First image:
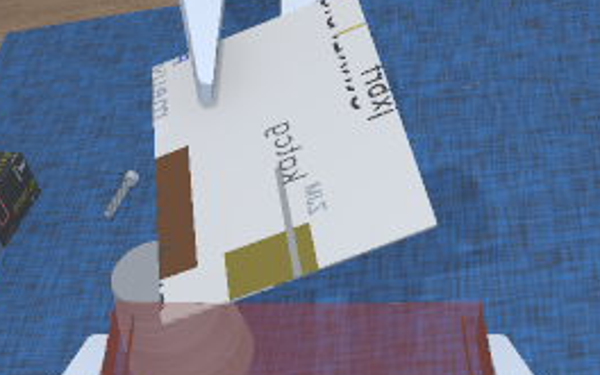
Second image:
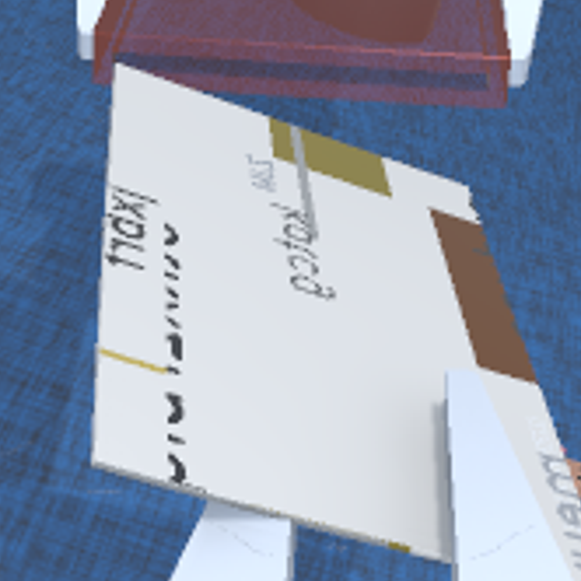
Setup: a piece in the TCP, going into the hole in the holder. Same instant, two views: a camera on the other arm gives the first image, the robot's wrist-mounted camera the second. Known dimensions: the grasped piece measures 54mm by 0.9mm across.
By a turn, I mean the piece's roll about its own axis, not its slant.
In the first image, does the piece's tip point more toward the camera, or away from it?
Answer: Toward

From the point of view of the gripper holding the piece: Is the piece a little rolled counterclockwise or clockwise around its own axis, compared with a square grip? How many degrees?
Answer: Clockwise, 24.3°

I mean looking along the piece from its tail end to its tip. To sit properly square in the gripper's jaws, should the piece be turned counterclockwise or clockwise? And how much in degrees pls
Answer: Counterclockwise, 24.3°

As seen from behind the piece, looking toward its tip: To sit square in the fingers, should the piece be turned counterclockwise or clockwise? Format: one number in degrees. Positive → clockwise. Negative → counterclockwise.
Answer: -24.3

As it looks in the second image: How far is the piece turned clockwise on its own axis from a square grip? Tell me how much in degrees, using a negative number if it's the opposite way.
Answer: 24.3
